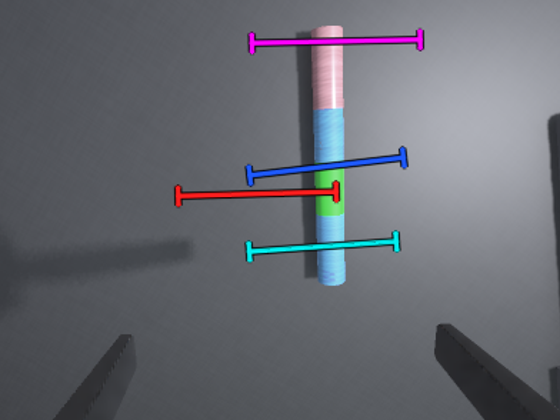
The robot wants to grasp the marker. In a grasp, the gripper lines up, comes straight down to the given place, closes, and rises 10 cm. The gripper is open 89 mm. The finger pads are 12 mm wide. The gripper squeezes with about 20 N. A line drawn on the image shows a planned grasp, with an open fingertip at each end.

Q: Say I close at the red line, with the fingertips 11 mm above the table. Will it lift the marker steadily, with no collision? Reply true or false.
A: false
